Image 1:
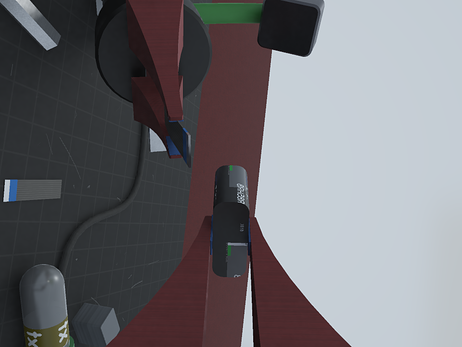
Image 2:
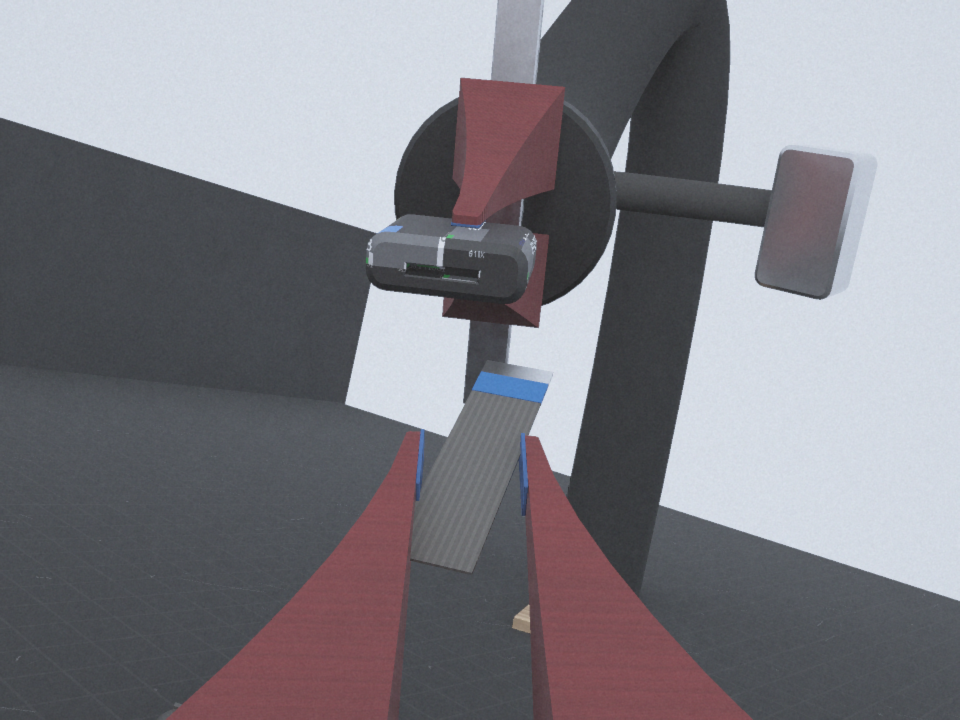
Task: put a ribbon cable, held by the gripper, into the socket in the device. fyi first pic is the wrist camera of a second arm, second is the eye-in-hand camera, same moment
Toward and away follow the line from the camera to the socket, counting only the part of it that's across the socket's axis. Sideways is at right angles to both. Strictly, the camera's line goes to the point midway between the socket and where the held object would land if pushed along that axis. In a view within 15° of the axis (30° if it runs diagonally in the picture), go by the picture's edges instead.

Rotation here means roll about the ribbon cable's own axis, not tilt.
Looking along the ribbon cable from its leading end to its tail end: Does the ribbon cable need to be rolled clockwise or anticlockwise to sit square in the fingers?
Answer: anticlockwise

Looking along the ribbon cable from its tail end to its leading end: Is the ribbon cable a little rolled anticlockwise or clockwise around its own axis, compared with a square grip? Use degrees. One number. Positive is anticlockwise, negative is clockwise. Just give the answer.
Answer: 2

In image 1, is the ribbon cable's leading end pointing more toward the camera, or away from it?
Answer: toward

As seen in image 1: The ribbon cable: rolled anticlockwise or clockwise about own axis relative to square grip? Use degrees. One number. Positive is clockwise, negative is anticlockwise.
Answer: 2
